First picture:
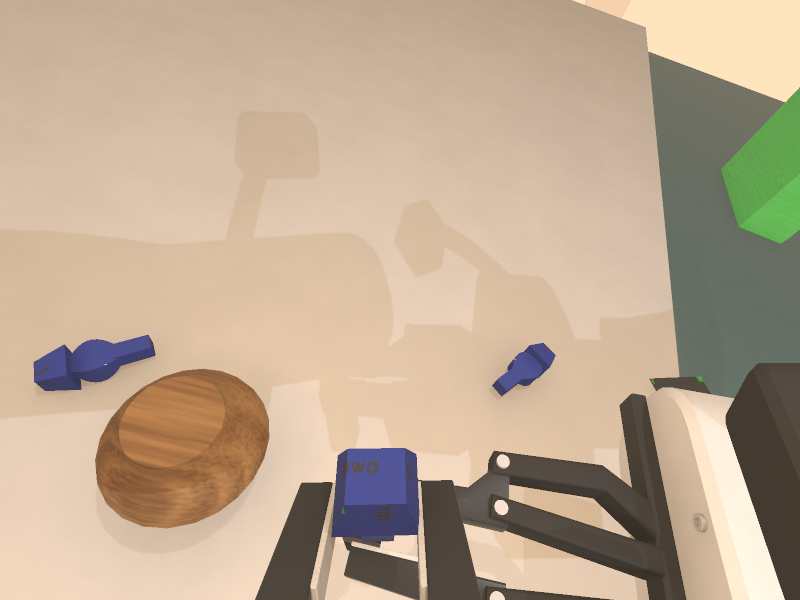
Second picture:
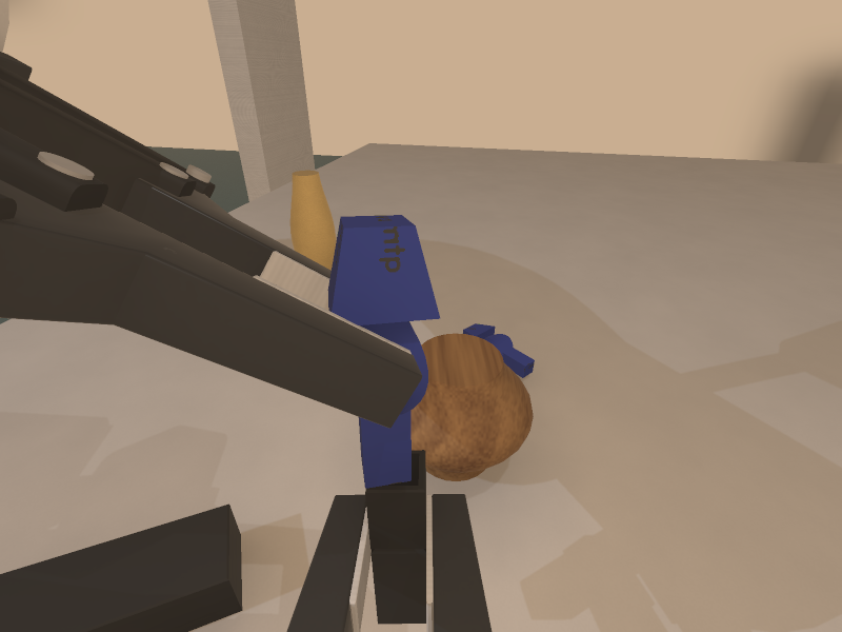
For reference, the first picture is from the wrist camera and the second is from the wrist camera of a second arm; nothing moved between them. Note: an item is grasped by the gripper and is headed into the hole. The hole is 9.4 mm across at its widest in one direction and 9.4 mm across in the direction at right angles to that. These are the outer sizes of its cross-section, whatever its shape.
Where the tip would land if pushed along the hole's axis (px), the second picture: [386, 484]
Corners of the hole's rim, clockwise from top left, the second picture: [377, 453], [419, 453], [418, 485], [373, 485]
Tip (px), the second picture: [385, 469]
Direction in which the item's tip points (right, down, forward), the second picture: [0.00, 0.93, 0.36]
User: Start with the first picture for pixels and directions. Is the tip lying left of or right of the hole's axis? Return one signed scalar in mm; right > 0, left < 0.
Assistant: +4
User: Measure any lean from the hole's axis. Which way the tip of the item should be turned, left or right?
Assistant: It should be turned to the left.
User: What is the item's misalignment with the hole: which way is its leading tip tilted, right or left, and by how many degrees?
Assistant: Right, 1.7 degrees
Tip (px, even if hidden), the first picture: [378, 524]
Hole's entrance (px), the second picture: [397, 468]
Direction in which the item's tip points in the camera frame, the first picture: [-0.04, 0.64, 0.77]
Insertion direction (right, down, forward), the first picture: [-0.07, 0.62, 0.78]
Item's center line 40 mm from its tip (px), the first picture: [376, 488]
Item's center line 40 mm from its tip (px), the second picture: [378, 280]
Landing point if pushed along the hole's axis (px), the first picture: [378, 526]
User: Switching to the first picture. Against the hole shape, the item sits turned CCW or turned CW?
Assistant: CCW
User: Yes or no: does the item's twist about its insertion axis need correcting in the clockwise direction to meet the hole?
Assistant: Yes
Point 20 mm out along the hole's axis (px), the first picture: [365, 502]
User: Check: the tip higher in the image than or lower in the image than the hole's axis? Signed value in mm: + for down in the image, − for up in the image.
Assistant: +3
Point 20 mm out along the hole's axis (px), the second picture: [393, 391]
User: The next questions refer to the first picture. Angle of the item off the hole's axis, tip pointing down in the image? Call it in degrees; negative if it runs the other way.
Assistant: +1.4
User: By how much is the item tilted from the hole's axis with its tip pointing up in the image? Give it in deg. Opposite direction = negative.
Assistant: -1.4
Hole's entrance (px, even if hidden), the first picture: [365, 515]
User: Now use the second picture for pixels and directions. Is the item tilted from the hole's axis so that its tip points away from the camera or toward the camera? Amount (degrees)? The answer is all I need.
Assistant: Toward, 1.9°
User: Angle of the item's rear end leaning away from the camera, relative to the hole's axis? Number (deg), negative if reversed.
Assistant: +1.9
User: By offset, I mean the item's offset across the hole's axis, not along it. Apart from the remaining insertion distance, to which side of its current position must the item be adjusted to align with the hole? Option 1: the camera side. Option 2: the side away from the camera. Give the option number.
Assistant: 2
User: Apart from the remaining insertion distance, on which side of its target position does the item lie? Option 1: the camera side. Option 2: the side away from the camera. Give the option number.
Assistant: 1
